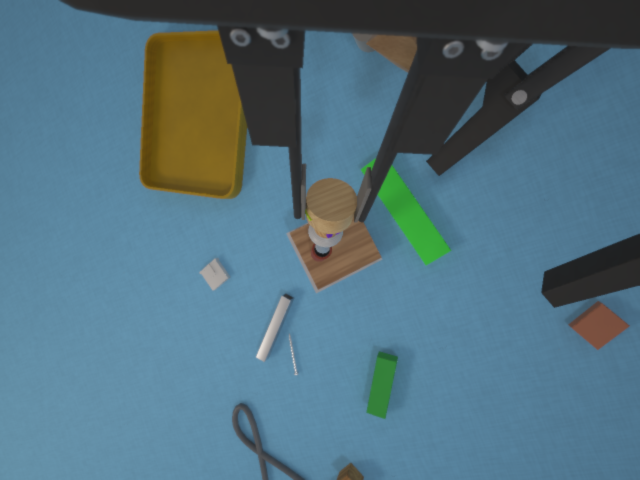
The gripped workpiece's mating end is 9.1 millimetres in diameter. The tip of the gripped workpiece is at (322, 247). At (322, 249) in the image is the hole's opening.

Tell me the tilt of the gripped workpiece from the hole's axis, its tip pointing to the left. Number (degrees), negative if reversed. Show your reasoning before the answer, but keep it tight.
Tip at (322, 247)
50 mm back along its center line: (330, 203)
If it were straight, that would be at (327, 239)
The difference has a component of 3.8 px to the right
At about 2.03 px/mm, that's 3.8 / 2.03 = 1.9 mm
Its back end leans asin(1.9 / 50) = 2° that way, so its tip points to the left
Answer: +2
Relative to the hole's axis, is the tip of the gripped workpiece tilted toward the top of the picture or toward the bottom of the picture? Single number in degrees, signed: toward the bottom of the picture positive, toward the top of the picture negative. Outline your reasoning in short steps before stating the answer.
Tip at (322, 247)
50 mm back along its center line: (330, 203)
If it were straight, that would be at (327, 239)
The difference has a component of 36.8 px toward the top of the picture
At about 2.02 px/mm, that's 36.8 / 2.02 = 18.2 mm
Its back end leans asin(18.2 / 50) = 21° that way, so its tip points toward the bottom of the picture
Answer: +21
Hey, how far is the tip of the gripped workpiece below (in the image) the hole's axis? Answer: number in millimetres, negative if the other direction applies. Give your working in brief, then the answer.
Tip at (322, 247), hole at (322, 249)
Gap along the axis ≈ 12.3 mm
Pushed straight in, it lands at (321, 248)
Its miss has a component of 0.9 px toward the top of the picture
Scale that way ≈ 1.5 px/mm
Offset = 0.9 / 1.5 = 0.6 mm
Answer: -0.6
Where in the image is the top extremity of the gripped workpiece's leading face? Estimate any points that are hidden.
(322, 240)
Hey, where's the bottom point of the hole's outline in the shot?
(322, 256)
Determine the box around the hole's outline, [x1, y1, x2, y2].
[314, 241, 329, 256]
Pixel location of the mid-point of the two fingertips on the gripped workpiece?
(329, 212)
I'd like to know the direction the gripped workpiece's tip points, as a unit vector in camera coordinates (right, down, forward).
[-0.06, 0.44, 0.90]
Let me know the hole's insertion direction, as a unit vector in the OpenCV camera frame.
[-0.03, 0.08, 1.00]
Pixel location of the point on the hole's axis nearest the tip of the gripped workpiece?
(323, 248)
